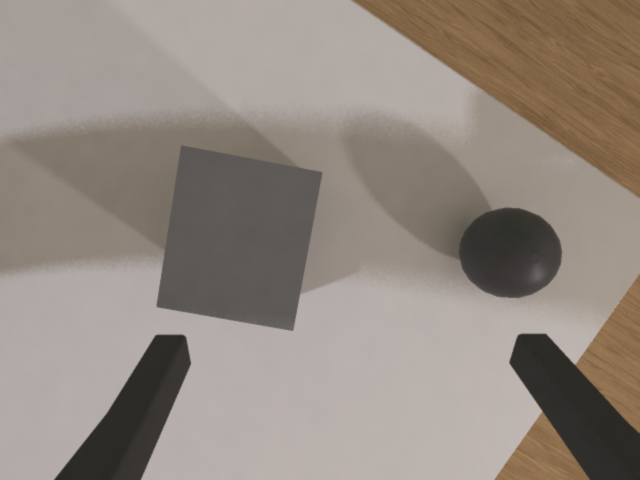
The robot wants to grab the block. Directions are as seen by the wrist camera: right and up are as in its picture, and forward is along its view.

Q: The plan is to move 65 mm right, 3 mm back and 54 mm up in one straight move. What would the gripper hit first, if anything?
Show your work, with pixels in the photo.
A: Path of the gripper's tip: (352, 349) to (615, 137)
Height above the table: 138 mm to 138 mm
Nothing is in the way.
Answer: Nothing
